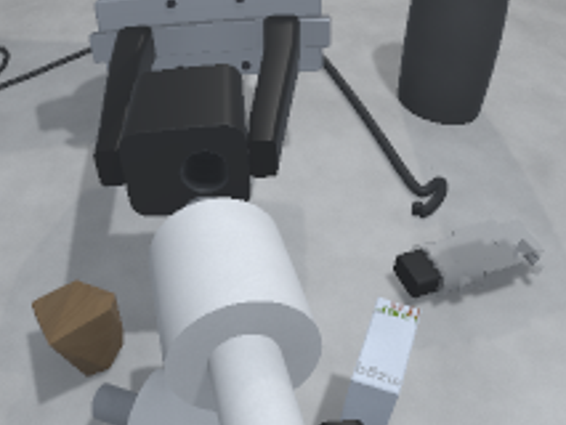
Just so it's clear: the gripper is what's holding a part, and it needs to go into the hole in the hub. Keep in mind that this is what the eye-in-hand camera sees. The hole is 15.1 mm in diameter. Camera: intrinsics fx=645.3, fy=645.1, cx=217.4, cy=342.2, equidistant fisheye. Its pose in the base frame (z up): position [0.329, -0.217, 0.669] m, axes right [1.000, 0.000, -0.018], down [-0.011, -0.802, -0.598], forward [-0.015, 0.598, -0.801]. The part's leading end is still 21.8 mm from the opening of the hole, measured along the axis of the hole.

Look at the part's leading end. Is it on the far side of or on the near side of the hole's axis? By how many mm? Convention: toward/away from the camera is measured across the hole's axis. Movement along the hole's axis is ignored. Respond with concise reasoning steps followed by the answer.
Tip at (204, 215), hole at (205, 172)
Gap along the axis ≈ 21.8 mm
Pushed straight in, it lands at (205, 176)
Its miss has a component of 4.4 px to the far side
Scale that way ≈ 2.48 px/mm
Offset = 4.4 / 2.48 = 1.8 mm
Final answer: far side, 1.8 mm
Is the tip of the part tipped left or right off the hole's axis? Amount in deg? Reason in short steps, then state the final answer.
Tip at (204, 215)
50 mm back along its center line: (235, 327)
If it were straight, that would be at (201, 334)
The difference has a component of 33.6 px right
At about 3.97 px/mm, that's 33.6 / 3.97 = 8.5 mm
Its rear end leans asin(8.5 / 50) = 10° that way, so its tip points left
Final answer: left, 10°
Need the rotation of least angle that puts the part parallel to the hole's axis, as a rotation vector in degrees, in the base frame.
[2, -1, -10]
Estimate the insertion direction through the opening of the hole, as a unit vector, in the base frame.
[0.00, 1.00, -0.09]
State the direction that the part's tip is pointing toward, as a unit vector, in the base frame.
[-0.17, 0.98, -0.12]
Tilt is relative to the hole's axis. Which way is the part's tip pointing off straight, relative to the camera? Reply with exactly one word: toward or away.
away
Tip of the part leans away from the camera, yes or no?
Yes
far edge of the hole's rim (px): (204, 190)
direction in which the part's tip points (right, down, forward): [-0.17, -0.71, 0.68]
